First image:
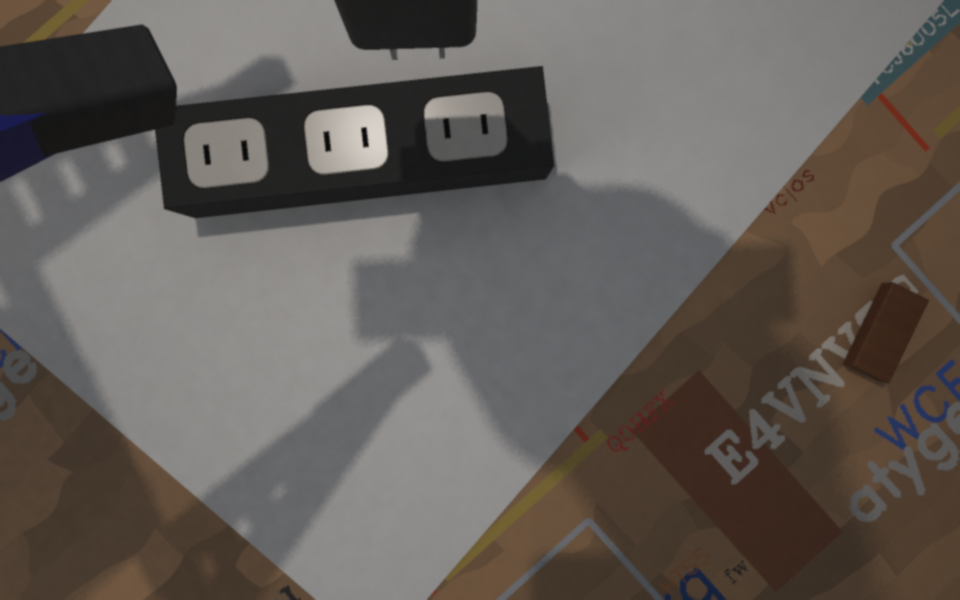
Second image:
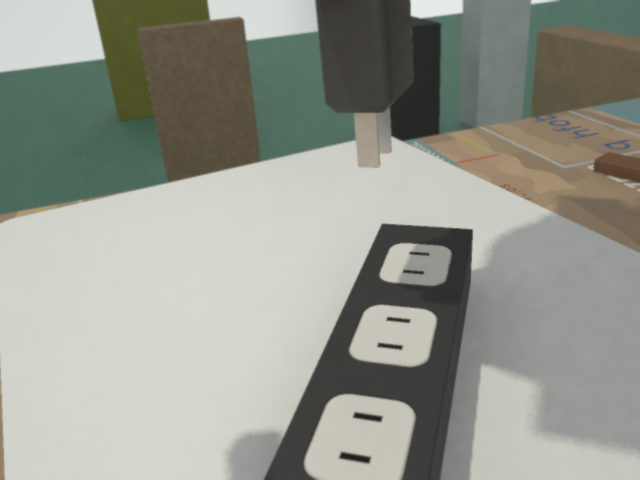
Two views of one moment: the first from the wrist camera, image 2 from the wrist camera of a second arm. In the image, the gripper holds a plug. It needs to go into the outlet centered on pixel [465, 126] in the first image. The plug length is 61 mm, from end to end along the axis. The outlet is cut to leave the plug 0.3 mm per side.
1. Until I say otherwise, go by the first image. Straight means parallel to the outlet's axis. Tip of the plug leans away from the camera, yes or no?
No
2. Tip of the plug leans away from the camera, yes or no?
No
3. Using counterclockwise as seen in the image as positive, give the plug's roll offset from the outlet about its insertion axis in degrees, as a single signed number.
-4
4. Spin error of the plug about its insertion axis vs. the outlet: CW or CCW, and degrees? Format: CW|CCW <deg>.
CW 4
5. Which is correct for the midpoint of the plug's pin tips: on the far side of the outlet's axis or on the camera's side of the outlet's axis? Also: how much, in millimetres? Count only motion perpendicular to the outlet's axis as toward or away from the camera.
10.5 mm to the far side
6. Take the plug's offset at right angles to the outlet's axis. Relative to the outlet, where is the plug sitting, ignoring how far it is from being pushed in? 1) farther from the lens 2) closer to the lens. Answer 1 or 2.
1
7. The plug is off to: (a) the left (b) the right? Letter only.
a
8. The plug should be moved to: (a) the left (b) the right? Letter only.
b
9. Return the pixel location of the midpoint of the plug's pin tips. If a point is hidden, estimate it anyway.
(418, 48)
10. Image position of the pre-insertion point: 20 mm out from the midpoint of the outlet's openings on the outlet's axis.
(464, 106)
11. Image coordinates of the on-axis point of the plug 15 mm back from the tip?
(413, 20)
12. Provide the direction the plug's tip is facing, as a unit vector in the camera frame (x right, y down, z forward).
[-0.03, 0.04, 1.00]
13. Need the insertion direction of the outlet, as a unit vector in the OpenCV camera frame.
[-0.01, 0.00, 1.00]
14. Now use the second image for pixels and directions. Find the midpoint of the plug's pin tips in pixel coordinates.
(375, 159)
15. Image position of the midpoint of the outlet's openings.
(416, 262)
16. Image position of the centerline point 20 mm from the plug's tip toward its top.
(371, 92)
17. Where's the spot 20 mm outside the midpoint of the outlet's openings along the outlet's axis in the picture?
(416, 208)
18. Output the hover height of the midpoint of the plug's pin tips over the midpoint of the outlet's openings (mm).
40.3
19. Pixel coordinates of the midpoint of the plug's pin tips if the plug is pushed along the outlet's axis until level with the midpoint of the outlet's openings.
(379, 276)
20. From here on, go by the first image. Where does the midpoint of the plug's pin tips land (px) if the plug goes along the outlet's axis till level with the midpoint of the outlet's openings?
(429, 99)
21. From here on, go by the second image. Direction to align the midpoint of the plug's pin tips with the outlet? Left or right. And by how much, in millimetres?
12.3 mm right
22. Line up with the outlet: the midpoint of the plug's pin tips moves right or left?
Right
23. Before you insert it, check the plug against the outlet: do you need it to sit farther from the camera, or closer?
Farther
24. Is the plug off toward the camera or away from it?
toward
